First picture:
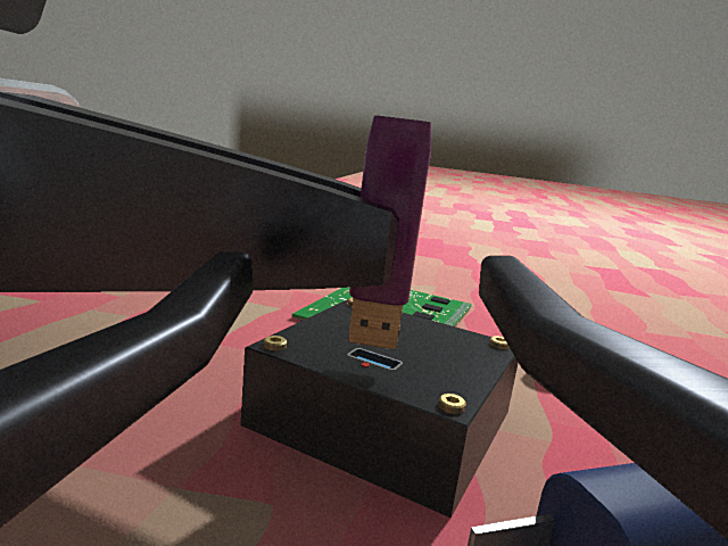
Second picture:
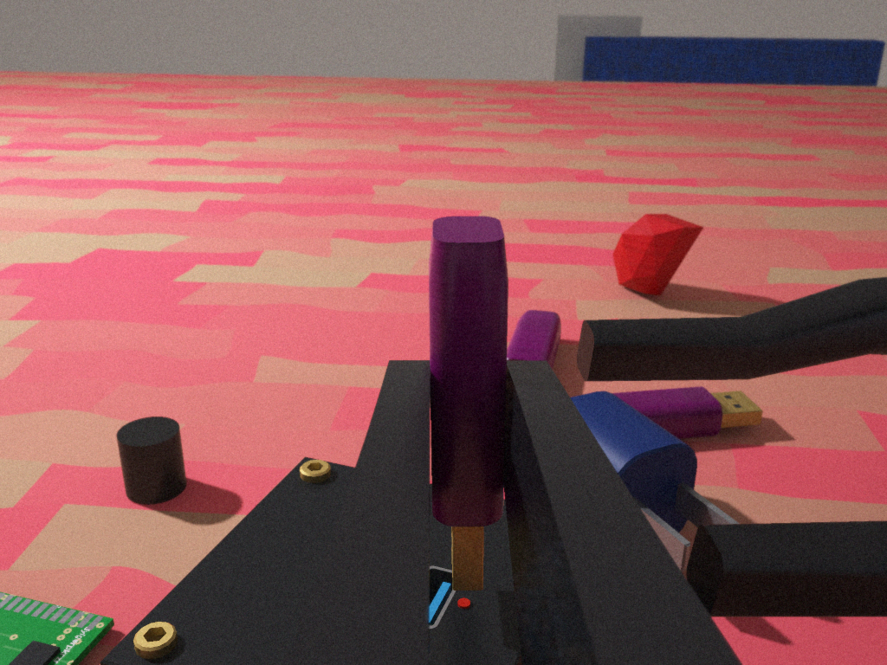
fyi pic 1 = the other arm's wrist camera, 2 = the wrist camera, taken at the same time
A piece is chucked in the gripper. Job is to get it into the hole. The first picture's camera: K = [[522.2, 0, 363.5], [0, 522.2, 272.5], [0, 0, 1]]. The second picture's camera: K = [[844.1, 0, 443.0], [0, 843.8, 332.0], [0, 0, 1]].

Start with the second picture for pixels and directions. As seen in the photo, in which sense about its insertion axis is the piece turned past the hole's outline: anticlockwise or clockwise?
anticlockwise
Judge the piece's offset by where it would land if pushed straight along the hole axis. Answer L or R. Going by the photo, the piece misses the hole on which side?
R
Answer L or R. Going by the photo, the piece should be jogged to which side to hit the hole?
L
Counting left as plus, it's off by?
-5 mm
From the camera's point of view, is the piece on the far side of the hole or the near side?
The near side
